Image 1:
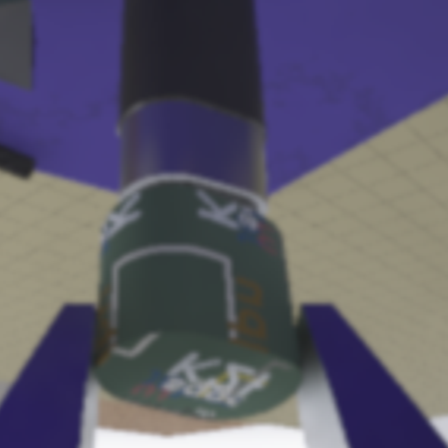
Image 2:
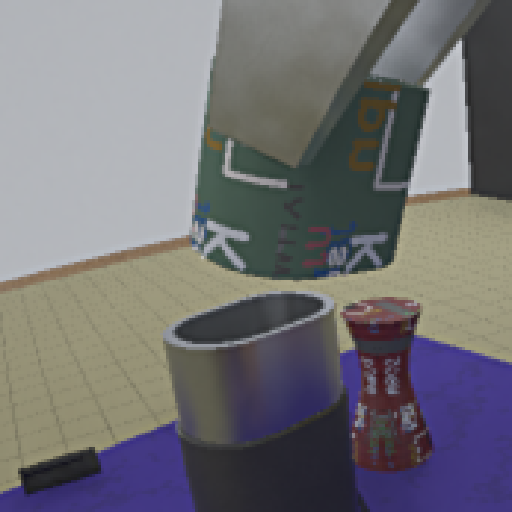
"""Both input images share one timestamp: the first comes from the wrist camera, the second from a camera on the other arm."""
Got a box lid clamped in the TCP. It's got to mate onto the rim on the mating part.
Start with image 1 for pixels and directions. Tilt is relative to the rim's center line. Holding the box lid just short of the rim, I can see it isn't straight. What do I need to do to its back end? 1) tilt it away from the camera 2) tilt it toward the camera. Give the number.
1

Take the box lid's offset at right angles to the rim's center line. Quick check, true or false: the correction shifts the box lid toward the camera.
False

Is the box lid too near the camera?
Yes

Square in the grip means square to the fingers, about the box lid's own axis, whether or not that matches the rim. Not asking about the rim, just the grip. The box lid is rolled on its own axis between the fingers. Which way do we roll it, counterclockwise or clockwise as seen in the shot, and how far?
Counterclockwise, 30°

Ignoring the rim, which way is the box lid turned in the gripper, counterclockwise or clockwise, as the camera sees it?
It's turned clockwise in the gripper.

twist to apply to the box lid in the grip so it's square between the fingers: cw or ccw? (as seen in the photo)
ccw
